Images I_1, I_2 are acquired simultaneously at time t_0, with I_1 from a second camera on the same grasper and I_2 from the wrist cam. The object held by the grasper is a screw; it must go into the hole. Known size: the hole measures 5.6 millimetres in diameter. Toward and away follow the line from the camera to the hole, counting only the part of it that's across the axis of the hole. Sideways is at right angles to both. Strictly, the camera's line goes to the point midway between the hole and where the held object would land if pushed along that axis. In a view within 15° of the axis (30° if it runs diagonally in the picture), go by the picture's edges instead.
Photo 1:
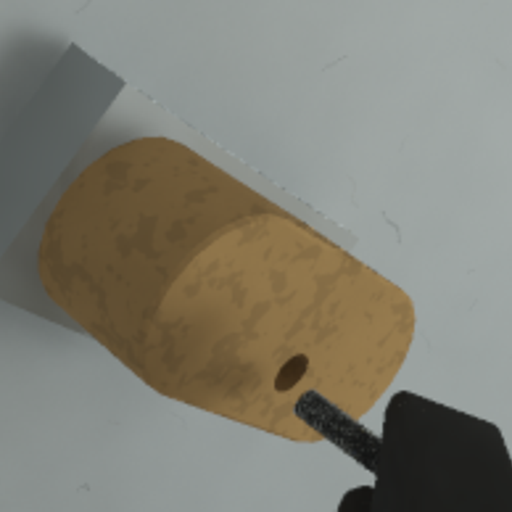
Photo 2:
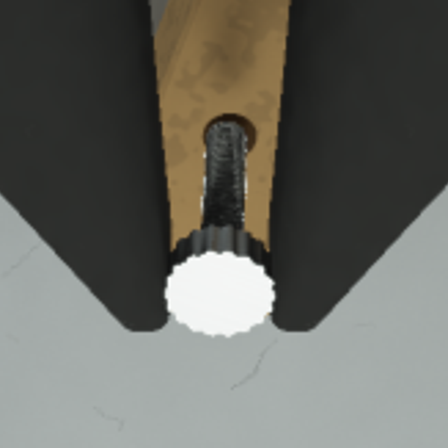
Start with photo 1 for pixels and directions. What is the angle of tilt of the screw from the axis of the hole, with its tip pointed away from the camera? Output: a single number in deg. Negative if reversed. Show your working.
If it were straight, the screw would be seen about 62° from end-on
It's seen about 66° from end-on
Its rear end leans 66 - 62 = 4° away from the camera, so its tip points toward the camera
Answer: -4

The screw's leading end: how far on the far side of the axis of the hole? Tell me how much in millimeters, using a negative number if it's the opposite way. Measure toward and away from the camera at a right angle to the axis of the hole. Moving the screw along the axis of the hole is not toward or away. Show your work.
Photo 1: tip at [304, 401], hole at [291, 373]
Photo 2: tip at [226, 136], hole at [229, 136]
Let g be the gap along the axis, d the offset away from photo 1's camera, and s the offset downward in photo 1
s ≈ 1.8 mm
In photo 1 it looks 3.2 mm out along the axis: 0.87 g + 0.49 d = 3.2
In photo 2 it looks -0.3 mm across the axis (right is positive): -0.47 d - 0.88 s = -0.3
Solving: g = 5.2 mm, d = -2.7 mm
Answer: -2.7

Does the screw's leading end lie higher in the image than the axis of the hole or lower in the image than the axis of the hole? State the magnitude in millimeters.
lower, 1.8 mm
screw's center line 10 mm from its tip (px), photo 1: [368, 449]
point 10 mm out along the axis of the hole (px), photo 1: [351, 418]
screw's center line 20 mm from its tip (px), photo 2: [220, 268]
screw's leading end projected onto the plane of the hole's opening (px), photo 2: [226, 110]
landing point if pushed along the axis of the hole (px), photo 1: [273, 377]
